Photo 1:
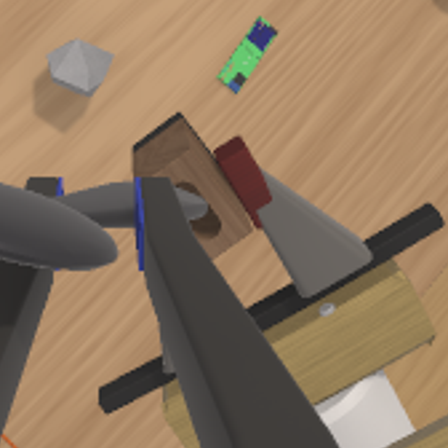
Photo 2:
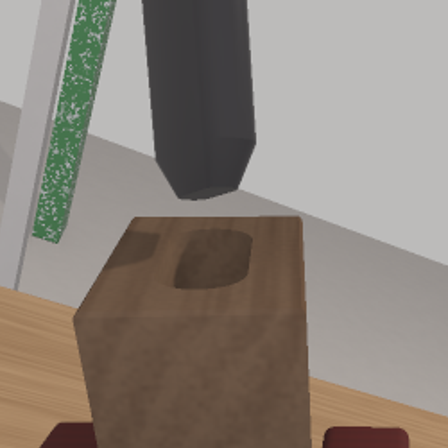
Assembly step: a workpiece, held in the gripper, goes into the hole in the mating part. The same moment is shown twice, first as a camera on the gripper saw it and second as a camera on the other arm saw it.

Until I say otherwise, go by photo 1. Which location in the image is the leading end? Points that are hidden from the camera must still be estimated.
x=181, y=199

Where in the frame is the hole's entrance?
x=194, y=211

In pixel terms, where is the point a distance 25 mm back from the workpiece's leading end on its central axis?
x=163, y=201

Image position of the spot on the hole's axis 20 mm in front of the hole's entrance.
x=201, y=237

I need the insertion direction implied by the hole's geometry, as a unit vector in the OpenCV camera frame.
[0.02, -0.26, 0.97]

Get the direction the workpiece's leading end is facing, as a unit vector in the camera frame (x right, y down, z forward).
[0.26, 0.03, 0.96]

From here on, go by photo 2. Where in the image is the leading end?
x=206, y=193

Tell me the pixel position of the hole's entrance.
x=206, y=256

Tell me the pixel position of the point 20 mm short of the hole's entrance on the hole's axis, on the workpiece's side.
x=182, y=27

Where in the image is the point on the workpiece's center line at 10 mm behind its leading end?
x=199, y=90

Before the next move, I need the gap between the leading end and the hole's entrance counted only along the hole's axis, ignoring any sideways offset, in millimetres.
4.5

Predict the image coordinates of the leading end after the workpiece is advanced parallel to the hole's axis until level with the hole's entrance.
x=211, y=237

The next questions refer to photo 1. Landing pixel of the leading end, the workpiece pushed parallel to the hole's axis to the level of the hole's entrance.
x=180, y=194

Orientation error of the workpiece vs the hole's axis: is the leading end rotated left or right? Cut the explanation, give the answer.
Right

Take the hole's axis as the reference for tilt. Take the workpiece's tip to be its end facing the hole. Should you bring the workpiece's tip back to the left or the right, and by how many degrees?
The left, 10°

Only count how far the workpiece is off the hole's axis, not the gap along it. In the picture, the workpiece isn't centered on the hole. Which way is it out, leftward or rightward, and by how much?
Leftward, 2.6 mm

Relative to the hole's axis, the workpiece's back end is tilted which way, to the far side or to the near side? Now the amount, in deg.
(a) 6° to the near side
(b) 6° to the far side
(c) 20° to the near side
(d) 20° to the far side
c

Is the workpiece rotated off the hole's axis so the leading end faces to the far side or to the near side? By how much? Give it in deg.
20° to the far side

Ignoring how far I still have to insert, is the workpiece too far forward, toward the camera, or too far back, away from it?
It's too far forward.

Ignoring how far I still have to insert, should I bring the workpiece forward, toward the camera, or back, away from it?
I should bring it back.

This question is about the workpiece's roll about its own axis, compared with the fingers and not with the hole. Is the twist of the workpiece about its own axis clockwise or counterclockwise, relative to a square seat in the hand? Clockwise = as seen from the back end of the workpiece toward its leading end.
Clockwise

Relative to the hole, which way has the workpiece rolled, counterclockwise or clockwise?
Counterclockwise
